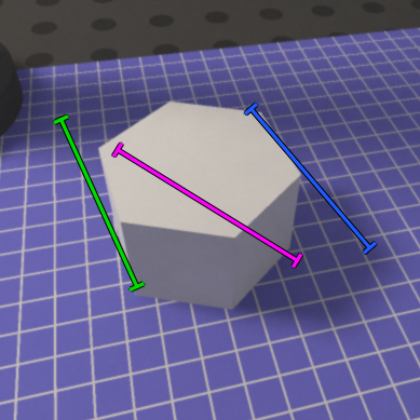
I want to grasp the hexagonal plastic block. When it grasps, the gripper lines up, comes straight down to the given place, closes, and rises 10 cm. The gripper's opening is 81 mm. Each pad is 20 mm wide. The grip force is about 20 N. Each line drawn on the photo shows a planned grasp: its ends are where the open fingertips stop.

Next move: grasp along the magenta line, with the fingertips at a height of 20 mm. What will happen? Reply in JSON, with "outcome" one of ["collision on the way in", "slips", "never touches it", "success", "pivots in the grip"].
{"outcome": "success"}
